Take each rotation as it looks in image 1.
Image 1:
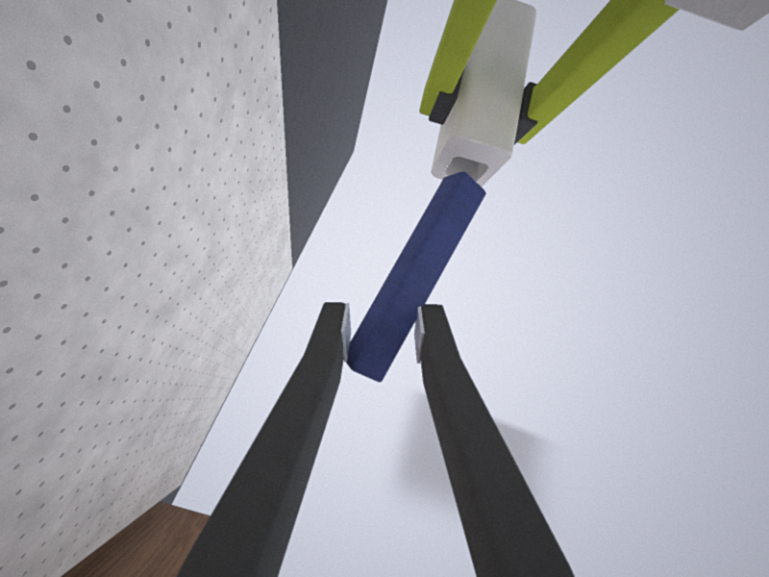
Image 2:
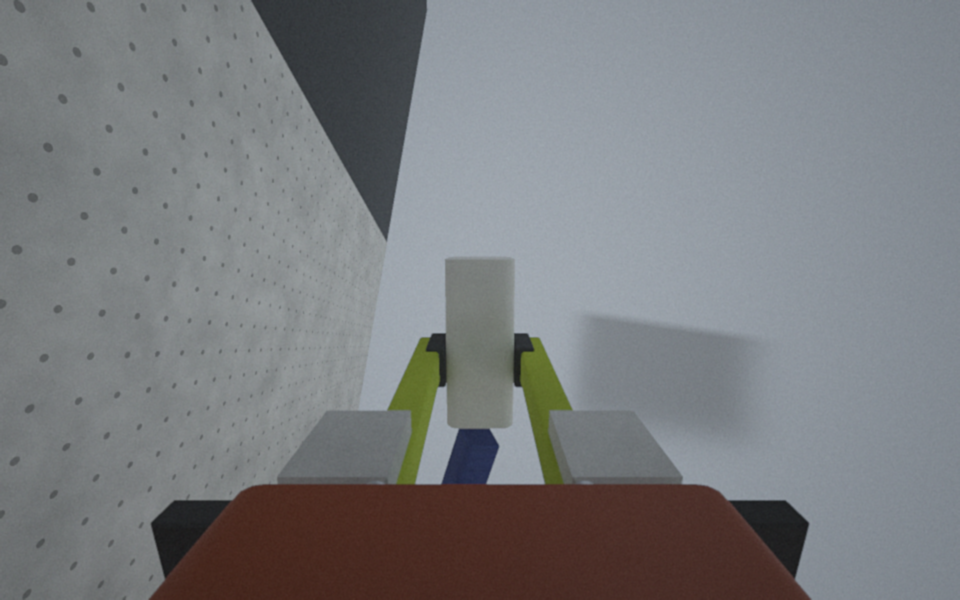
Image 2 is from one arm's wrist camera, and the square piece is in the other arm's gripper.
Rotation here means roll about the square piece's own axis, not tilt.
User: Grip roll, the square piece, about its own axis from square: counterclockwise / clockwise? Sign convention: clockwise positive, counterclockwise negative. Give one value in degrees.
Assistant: 27
